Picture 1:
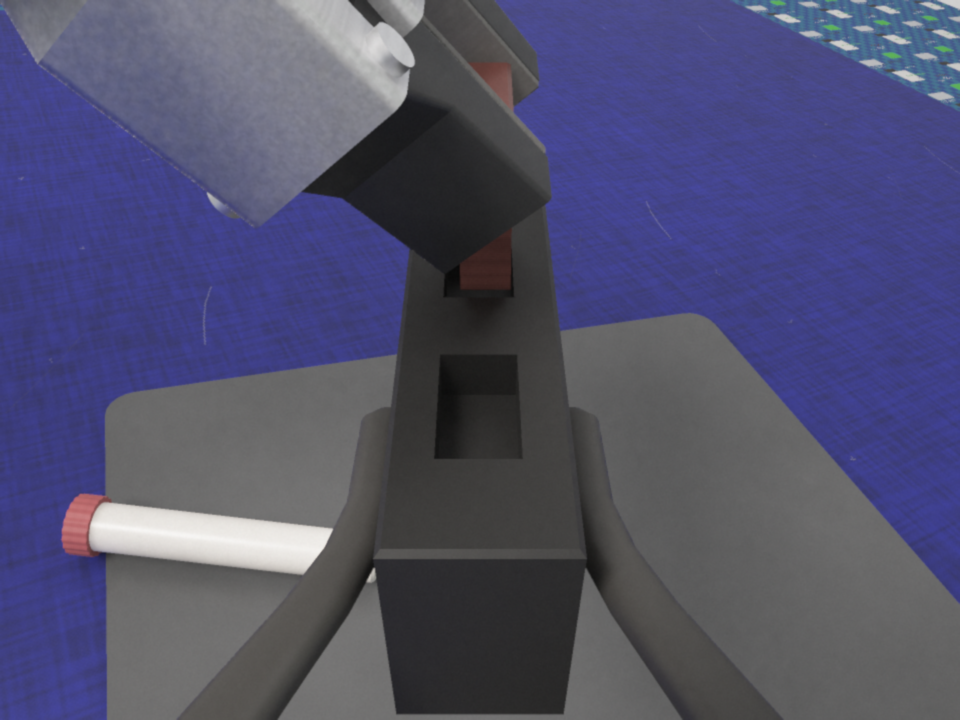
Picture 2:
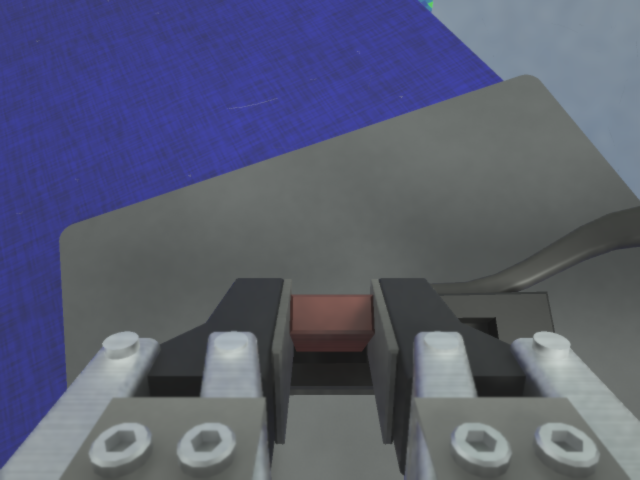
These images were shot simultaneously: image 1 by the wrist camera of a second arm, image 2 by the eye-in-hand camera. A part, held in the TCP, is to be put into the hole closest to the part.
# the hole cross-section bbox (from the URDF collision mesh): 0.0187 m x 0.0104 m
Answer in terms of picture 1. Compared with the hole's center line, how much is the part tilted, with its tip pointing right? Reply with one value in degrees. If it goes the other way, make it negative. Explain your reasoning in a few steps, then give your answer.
Tip at (485, 258)
10 mm back along its center line: (485, 205)
If it were straight, that would be at (485, 202)
The difference has a component of 0.6 px left
At about 6.86 px/mm, that's 0.6 / 6.86 = 0.1 mm
Its rear end leans asin(0.1 / 10) = 1° that way, so its tip points right
Final answer: +1
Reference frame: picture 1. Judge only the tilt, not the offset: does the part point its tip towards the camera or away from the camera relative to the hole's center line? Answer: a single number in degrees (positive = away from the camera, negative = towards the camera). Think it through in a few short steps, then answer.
Tip at (485, 258)
10 mm back along its center line: (485, 205)
If it were straight, that would be at (485, 202)
The difference has a component of 2.9 px towards the camera
At about 3.55 px/mm, that's 2.9 / 3.55 = 0.8 mm
Its rear end leans asin(0.8 / 10) = 5° that way, so its tip points away from the camera
Final answer: +5
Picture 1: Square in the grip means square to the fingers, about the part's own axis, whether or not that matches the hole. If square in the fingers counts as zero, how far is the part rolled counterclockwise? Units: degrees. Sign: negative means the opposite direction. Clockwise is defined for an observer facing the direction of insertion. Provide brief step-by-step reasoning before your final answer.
Across its tip, its midline runs from (465, 259) to (505, 258)
Square in the fingers, that would run from (465, 259) to (505, 258)
So it's rolled about 0°
Final answer: 0
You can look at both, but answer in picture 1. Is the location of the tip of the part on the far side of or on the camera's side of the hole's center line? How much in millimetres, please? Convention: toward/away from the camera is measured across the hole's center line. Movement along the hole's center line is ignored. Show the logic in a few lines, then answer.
Tip at (485, 258), hole at (478, 261)
Gap along the axis ≈ 0.7 mm
Pushed straight in, it lands at (485, 262)
Its miss has a component of 1.7 px towards the camera
Scale that way ≈ 3.68 px/mm
Offset = 1.7 / 3.68 = 0.5 mm
Final answer: camera's side, 0.5 mm
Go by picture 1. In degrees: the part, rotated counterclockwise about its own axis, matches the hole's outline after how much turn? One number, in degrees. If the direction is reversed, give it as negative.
0
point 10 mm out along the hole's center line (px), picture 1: (478, 204)
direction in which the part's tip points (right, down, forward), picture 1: [0.01, 0.69, 0.72]
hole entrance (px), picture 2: (327, 341)
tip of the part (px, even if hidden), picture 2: (328, 336)
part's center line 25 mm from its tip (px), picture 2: (331, 316)
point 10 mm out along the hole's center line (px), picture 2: (324, 334)
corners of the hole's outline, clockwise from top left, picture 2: (289, 320), (364, 319), (366, 363), (288, 363)
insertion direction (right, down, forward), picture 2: [0.08, 0.36, 0.93]
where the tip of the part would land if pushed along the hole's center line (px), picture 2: (329, 337)
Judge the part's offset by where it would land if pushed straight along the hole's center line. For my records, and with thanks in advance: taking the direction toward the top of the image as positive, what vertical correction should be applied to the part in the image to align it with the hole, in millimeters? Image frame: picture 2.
-1.0 mm
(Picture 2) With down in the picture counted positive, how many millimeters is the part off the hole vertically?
-1.0 mm
